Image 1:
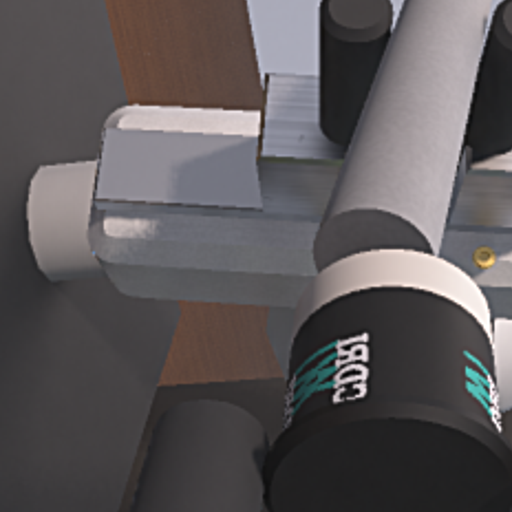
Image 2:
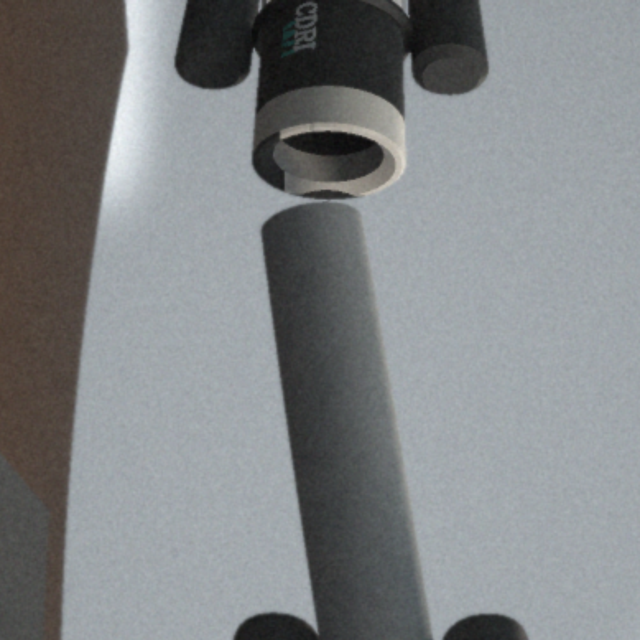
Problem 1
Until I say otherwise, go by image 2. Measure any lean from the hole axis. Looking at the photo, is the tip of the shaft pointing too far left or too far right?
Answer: It's pointing too far left.

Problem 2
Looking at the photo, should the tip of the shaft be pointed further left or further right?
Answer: It should be pointed further right.

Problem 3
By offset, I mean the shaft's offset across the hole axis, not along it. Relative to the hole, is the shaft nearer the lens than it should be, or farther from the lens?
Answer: Farther

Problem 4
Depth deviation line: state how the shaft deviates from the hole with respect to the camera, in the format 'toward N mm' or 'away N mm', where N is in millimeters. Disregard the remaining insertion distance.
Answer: away 3 mm

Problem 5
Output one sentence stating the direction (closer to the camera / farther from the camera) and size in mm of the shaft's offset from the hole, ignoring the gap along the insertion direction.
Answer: The shaft is 3 mm farther from the camera.

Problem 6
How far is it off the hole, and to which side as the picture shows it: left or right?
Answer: 2 mm to the left
